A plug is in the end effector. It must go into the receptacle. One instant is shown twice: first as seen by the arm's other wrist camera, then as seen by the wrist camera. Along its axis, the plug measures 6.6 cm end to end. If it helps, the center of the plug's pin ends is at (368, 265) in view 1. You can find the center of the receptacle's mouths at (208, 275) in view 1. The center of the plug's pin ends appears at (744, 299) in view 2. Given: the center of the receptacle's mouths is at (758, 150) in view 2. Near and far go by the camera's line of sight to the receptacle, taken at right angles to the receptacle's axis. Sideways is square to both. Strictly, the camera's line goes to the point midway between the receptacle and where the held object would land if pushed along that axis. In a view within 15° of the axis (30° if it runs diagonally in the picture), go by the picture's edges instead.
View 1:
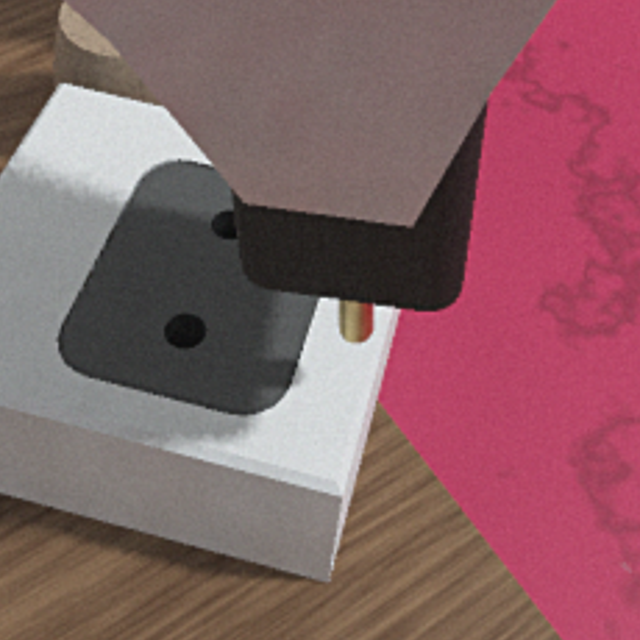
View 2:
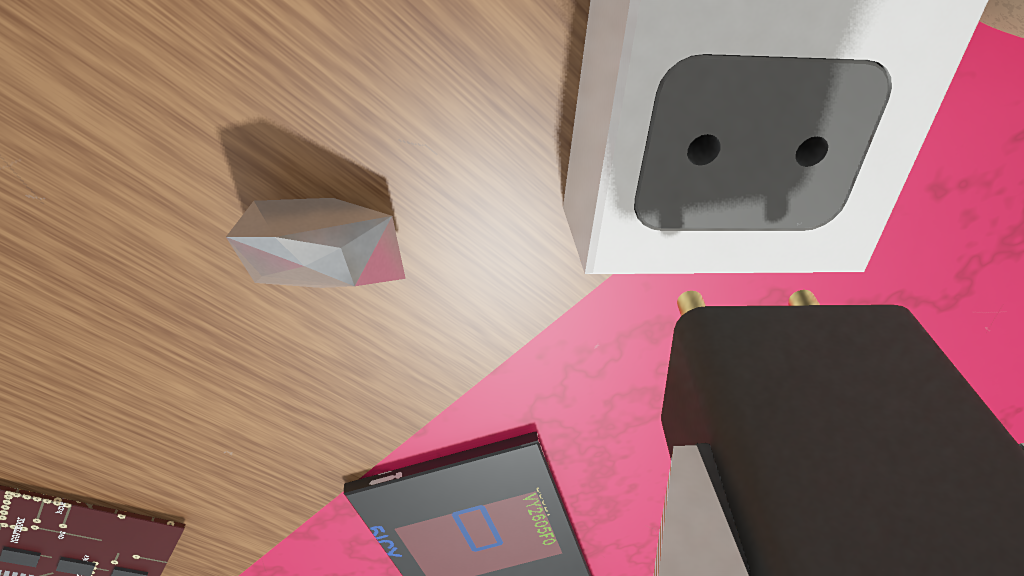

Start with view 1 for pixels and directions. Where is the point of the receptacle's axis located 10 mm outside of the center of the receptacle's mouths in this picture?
(209, 229)
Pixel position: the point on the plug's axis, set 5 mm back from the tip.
(368, 244)
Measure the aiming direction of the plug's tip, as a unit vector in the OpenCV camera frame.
[-0.02, 0.67, 0.74]
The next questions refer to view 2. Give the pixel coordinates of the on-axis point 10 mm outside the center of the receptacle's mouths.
(783, 180)
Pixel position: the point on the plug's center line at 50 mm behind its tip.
(868, 551)
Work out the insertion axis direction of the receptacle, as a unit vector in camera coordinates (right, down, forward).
[-0.11, -0.60, 0.79]
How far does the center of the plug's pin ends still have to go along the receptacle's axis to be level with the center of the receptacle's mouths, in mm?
11.9 mm
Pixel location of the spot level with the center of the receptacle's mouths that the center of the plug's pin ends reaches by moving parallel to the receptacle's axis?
(720, 259)
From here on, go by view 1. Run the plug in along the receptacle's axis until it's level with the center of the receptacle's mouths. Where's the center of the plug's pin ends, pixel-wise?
(360, 318)
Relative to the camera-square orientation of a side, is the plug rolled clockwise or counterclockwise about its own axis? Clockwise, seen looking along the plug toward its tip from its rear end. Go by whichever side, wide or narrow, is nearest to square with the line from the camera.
clockwise
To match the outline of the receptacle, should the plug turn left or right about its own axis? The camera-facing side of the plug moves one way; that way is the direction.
left
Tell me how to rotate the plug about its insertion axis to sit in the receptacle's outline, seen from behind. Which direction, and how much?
Clockwise, 4 degrees
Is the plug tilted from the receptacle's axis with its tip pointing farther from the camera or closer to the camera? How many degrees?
farther, 6°
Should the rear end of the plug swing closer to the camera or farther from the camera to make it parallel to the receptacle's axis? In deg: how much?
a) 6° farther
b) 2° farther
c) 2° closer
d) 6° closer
a
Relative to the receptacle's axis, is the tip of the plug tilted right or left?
right
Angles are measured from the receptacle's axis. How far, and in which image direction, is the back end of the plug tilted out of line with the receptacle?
5° to the left
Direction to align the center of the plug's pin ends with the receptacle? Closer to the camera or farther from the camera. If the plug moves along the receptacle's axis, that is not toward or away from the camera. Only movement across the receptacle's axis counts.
farther
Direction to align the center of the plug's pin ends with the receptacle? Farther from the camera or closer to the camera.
farther
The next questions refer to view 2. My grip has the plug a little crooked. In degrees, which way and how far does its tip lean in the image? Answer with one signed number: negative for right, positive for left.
-3°
